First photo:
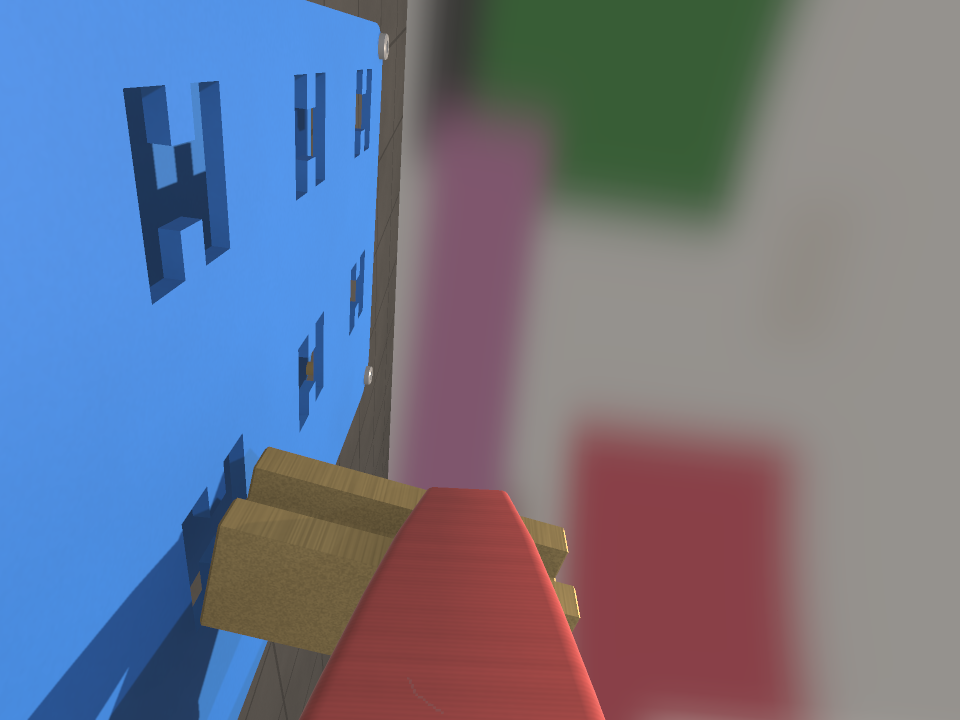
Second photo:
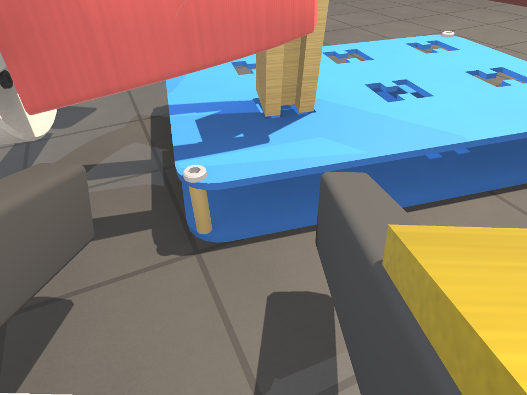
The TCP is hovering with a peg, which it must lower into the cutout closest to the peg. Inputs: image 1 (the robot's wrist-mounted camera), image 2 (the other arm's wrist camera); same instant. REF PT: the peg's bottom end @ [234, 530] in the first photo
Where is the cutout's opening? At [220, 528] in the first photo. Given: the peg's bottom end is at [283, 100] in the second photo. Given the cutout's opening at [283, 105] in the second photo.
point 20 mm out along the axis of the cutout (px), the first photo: [352, 542]
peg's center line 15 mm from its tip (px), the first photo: [330, 554]
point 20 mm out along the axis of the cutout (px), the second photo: [283, 53]
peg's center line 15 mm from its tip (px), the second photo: [286, 65]
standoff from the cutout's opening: 2.0 mm
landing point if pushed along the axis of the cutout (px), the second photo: [283, 105]
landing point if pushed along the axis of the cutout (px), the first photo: [221, 528]
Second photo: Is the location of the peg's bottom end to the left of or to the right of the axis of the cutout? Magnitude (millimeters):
0.2 mm right
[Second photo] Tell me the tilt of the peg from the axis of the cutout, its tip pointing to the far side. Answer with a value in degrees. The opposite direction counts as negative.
11
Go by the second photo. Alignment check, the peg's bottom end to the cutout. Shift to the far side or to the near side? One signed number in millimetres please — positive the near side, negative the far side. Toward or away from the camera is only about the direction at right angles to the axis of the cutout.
-0.2
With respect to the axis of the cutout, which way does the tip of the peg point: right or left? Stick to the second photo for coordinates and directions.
left
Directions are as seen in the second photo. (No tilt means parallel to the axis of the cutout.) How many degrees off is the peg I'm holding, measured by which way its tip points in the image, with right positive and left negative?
-3°
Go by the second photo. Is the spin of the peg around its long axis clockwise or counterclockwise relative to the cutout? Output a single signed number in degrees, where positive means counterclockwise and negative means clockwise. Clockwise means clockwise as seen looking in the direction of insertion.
-3
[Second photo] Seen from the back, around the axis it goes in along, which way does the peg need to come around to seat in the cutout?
Counterclockwise
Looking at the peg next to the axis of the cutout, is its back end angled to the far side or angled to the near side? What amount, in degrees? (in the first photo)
8° to the far side
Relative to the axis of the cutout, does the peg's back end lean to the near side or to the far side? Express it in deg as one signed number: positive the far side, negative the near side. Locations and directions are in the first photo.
8
